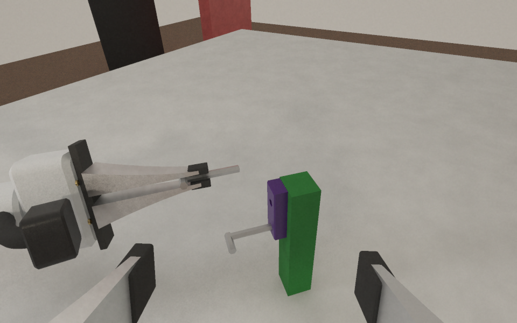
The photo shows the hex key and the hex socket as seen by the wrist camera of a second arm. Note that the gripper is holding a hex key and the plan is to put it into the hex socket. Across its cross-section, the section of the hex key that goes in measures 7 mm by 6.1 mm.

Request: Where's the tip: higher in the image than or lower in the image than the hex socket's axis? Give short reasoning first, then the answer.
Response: Tip at (239, 168), hex socket at (270, 202)
Gap along the axis ≈ 22.0 mm
Pushed straight in, it lands at (261, 163)
Its miss has a component of 39.8 px up in the image
Scale that way ≈ 1.08 px/mm
Offset = 39.8 / 1.08 = 36.9 mm
Answer: Higher
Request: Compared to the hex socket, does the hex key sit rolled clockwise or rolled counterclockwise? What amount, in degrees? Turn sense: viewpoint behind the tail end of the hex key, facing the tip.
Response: Can't tell exactly from this view: probably between 30 degrees clockwise and 31 degrees counterclockwise. I'd look again from closer, or from another side.
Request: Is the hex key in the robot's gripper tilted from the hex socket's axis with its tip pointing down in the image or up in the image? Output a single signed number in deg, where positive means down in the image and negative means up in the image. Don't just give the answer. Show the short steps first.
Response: Tip at (239, 168)
50 mm back along its center line: (183, 179)
If it were straight, that would be at (183, 179)
The difference has a component of 0.0 px up in the image
At about 1.13 px/mm, that's 0.0 / 1.13 = 0.0 mm
Its tail end leans asin(0.0 / 50) = 0° that way
Answer: 0
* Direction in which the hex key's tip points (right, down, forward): [0.96, -0.19, 0.23]
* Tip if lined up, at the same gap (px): (247, 208)
